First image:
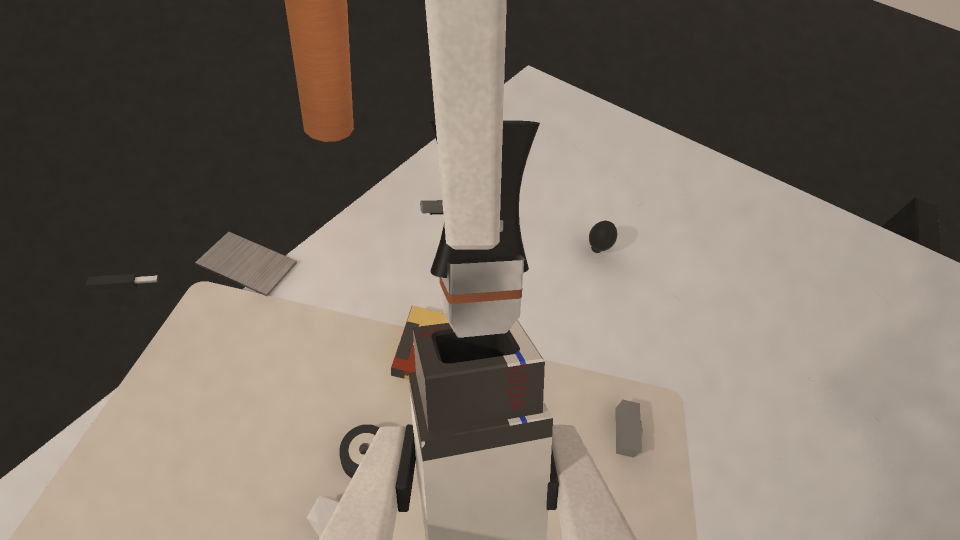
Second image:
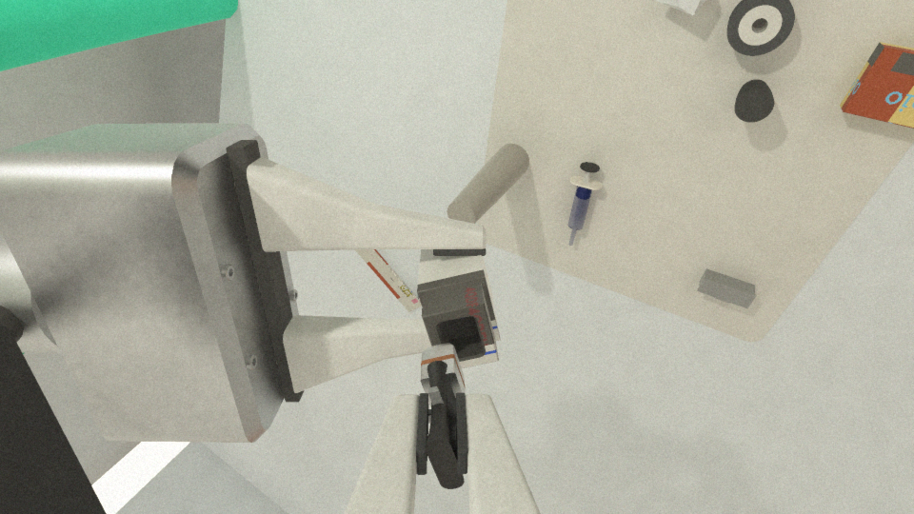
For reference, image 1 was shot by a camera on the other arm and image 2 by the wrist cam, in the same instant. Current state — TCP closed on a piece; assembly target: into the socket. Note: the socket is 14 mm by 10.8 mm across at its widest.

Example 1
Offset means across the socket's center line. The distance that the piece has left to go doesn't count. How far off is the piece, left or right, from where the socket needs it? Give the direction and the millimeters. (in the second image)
5.4 mm left
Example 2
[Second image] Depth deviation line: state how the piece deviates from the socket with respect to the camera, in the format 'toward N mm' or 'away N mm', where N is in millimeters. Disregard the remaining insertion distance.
away 0.7 mm
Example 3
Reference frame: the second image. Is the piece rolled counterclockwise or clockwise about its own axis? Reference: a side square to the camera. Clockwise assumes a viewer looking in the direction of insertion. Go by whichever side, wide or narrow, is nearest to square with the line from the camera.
Counterclockwise
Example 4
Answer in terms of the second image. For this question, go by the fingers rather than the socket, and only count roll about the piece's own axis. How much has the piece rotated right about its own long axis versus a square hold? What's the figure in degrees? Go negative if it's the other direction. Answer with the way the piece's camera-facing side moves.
-15
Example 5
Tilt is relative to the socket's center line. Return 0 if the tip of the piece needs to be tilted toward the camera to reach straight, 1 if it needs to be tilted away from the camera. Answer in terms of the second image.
1
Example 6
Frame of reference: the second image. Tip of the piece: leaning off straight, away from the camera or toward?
Toward
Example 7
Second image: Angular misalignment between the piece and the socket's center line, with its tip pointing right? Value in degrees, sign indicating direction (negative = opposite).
-1
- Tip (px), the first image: [478, 326]
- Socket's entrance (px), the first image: [474, 341]
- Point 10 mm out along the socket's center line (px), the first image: [473, 294]
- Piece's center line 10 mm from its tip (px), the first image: [480, 273]
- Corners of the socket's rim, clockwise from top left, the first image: [433, 332], [502, 323], [518, 351], [442, 362]
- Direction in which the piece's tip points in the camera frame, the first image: [-0.04, 0.93, 0.36]
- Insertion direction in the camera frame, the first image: [0.01, 0.93, 0.37]
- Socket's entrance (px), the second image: [461, 339]
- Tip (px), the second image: [443, 356]
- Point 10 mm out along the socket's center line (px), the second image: [462, 362]
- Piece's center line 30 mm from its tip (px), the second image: [444, 447]
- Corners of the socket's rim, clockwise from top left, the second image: [437, 324], [474, 316], [484, 354], [449, 362]
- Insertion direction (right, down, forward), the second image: [-0.03, -0.44, 0.90]
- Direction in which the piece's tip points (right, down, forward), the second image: [-0.04, -0.48, 0.87]
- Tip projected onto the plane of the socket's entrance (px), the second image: [443, 342]
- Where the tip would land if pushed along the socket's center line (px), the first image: [478, 357]
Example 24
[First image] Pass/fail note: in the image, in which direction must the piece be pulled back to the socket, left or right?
Left
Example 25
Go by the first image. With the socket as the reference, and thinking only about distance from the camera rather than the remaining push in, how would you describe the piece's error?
Closer to the camera than the target
